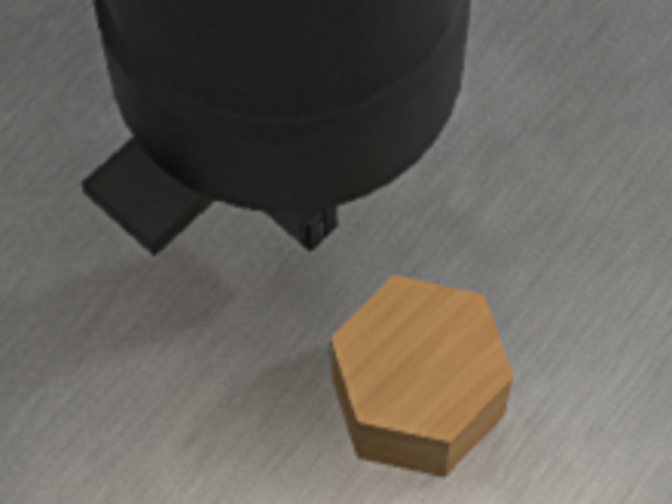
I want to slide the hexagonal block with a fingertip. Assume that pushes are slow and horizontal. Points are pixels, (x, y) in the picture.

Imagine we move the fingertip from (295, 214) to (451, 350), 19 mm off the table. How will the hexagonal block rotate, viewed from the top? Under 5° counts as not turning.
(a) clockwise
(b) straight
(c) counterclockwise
a
